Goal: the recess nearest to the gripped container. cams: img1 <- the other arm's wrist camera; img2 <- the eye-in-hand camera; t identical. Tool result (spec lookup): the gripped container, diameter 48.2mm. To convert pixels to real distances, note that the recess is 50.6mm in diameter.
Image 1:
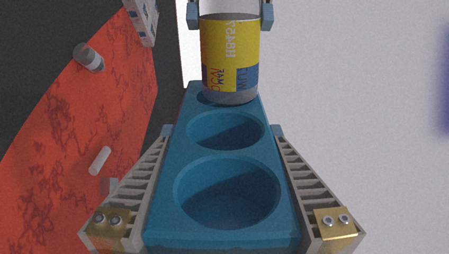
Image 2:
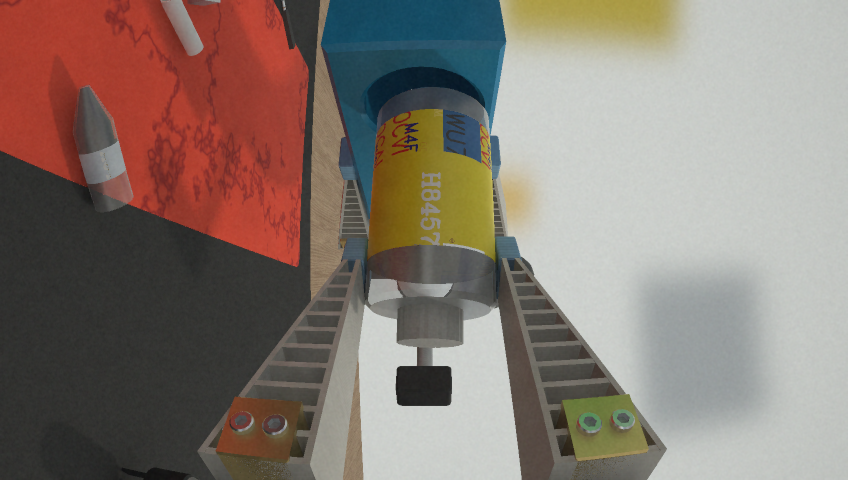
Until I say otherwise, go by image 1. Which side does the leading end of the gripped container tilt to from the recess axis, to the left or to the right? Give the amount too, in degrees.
right, 1.0 degrees

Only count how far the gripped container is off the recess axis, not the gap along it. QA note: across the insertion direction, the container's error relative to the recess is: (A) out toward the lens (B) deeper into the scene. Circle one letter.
A

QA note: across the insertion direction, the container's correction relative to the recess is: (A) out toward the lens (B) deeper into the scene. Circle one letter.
B

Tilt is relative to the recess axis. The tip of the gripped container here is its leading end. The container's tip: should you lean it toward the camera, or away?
toward

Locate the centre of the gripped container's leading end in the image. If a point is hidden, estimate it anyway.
[230, 93]

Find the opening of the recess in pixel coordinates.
[224, 94]

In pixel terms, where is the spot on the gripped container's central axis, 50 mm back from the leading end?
[229, 37]

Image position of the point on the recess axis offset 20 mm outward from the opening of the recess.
[224, 72]

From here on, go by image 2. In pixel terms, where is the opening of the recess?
[422, 109]

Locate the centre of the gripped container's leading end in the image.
[433, 118]

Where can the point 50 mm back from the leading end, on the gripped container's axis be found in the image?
[431, 224]

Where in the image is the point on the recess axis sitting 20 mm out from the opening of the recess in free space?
[422, 147]

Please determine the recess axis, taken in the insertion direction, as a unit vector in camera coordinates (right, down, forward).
[0.01, -0.92, 0.39]

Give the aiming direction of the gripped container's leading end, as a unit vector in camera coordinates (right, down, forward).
[0.02, -0.93, 0.36]

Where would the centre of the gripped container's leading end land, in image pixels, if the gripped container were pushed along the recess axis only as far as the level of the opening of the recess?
[433, 114]

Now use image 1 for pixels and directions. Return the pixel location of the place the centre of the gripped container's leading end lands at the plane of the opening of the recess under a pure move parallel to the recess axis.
[230, 95]

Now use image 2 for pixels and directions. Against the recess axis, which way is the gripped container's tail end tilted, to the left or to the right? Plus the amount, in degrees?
left, 1.0 degrees

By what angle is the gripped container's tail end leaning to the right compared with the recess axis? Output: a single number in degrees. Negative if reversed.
-1.0

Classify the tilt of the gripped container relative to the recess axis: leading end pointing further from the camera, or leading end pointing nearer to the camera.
nearer

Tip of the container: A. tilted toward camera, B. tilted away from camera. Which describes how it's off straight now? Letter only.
A
